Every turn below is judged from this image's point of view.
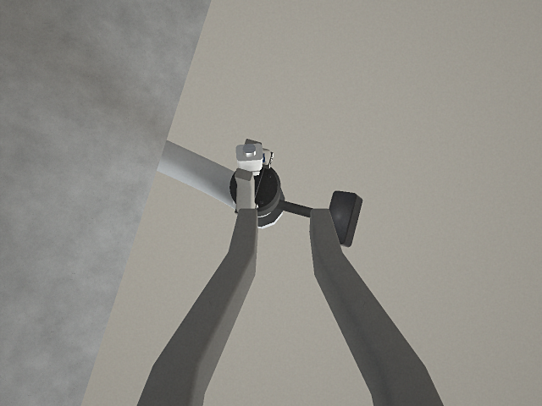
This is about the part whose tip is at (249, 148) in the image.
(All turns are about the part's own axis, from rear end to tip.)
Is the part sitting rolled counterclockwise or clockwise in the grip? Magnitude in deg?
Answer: 22° counterclockwise
